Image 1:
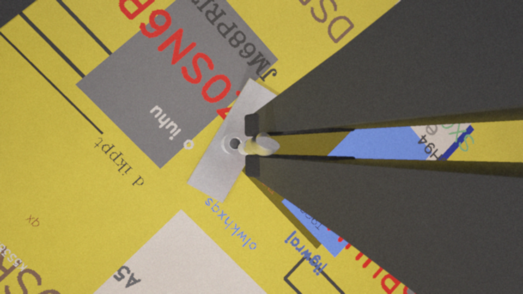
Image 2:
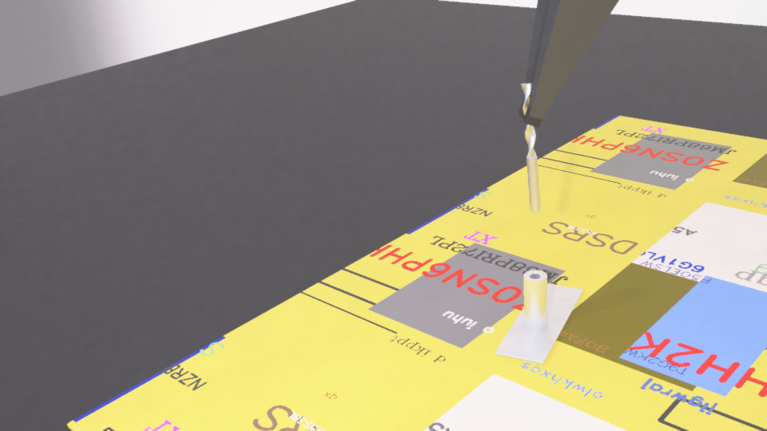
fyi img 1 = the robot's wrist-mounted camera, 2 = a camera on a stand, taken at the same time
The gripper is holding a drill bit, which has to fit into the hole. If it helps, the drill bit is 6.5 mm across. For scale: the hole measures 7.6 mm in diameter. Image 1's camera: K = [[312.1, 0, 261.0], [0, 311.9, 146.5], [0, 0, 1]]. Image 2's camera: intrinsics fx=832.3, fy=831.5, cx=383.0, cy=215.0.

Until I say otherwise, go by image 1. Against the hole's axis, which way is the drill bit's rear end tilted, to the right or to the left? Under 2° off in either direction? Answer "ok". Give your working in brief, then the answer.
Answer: Leading end at [244, 148]
50 mm back along its center line: [254, 146]
If it were straight, that would be at [261, 149]
The difference has a component of 7.5 px to the left
At about 2.71 px/mm, that's 7.5 / 2.71 = 2.8 mm
Its rear end leans asin(2.8 / 50) = 3° that way, so its leading end points to the right
Answer: Left

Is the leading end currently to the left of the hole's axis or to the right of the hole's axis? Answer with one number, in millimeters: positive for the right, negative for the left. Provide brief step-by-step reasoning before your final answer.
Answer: Leading end at [244, 148], hole at [235, 143]
Gap along the axis ≈ 48.1 mm
Pushed straight in, it lands at [235, 147]
Its miss has a component of 0.3 px to the left
Scale that way ≈ 1.48 px/mm
Offset = 0.3 / 1.48 = 0.2 mm
Answer: -0.2

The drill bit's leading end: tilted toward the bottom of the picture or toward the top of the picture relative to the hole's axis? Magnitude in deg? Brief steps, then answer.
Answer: Leading end at [244, 148]
50 mm back along its center line: [254, 146]
If it were straight, that would be at [261, 149]
The difference has a component of 3.2 px toward the top of the picture
At about 2.75 px/mm, that's 3.2 / 2.75 = 1.2 mm
Its rear end leans asin(1.2 / 50) = 1° that way, so its leading end points toward the bottom of the picture
Answer: 1° down

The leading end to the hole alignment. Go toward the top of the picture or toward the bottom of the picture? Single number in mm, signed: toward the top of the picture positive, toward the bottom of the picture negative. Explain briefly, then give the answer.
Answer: Leading end at [244, 148], hole at [235, 143]
Gap along the axis ≈ 48.1 mm
Pushed straight in, it lands at [235, 147]
Its miss has a component of 4.3 px toward the bottom of the picture
Scale that way ≈ 1.49 px/mm
Offset = 4.3 / 1.49 = 2.9 mm
Answer: +2.9
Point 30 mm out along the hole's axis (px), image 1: [240, 143]
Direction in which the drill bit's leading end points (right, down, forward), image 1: [-0.13, 0.02, 0.99]
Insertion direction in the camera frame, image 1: [-0.18, 0.00, 0.98]
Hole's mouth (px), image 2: [535, 275]
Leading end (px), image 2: [535, 211]
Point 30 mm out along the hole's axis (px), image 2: [535, 234]
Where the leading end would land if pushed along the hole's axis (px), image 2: [536, 277]

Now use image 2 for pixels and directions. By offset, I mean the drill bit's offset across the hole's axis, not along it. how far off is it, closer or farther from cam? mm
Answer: closer, 2.9 mm

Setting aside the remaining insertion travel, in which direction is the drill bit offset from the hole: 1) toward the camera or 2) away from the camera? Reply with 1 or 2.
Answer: 1

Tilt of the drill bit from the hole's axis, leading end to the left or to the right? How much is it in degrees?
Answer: 3° right

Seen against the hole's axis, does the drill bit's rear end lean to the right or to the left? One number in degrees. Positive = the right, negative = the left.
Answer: -3
